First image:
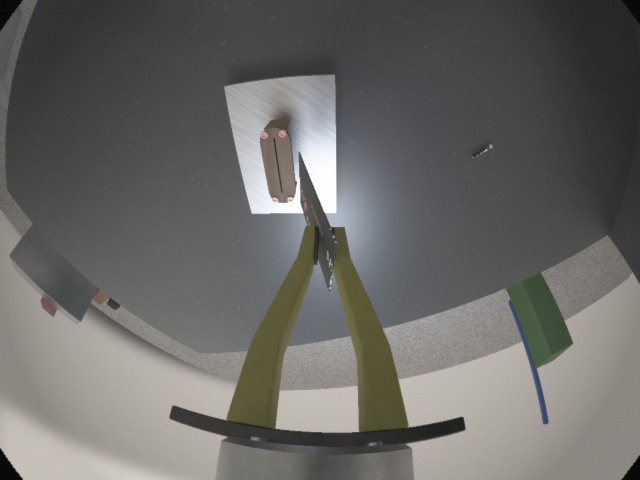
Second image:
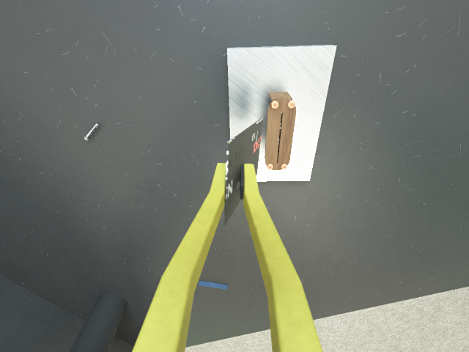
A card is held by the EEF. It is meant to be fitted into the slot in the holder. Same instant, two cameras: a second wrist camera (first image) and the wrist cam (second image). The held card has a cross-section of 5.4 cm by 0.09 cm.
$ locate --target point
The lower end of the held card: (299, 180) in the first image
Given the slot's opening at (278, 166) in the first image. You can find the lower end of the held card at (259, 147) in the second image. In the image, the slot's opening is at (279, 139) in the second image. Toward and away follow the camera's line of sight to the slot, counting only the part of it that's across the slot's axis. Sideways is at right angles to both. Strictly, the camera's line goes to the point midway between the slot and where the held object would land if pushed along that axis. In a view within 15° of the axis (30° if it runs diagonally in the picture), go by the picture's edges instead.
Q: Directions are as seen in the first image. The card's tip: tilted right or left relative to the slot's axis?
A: left

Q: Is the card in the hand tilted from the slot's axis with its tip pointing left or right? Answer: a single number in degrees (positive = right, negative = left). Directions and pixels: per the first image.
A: -19.9

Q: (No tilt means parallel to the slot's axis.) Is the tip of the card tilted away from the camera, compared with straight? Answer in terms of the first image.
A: No

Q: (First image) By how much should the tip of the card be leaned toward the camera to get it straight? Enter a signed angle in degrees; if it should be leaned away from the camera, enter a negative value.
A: -1.9°

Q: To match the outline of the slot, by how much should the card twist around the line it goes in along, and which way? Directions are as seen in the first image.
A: Anticlockwise, 2.9°.

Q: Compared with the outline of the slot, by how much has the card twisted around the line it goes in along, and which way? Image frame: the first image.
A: Clockwise, 2.9°.

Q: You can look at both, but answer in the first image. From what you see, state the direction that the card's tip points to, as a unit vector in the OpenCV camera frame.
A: [-0.28, -0.77, 0.58]

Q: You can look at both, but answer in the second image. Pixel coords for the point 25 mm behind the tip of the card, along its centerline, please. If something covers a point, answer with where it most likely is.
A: (252, 155)

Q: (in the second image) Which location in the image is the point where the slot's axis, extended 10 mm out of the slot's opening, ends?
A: (281, 143)

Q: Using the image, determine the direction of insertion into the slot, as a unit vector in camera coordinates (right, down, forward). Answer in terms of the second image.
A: [0.03, -0.55, 0.84]

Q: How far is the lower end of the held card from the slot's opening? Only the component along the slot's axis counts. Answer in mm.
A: 22 mm

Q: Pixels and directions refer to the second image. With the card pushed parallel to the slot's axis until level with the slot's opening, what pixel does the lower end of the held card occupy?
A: (257, 137)

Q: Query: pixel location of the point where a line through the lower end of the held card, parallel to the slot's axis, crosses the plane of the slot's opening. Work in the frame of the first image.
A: (302, 167)

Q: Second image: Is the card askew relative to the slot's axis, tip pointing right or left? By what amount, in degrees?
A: 14.0° right

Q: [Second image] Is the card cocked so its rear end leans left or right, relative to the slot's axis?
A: left

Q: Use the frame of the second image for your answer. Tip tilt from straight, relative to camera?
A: 14.5° away from the camera.
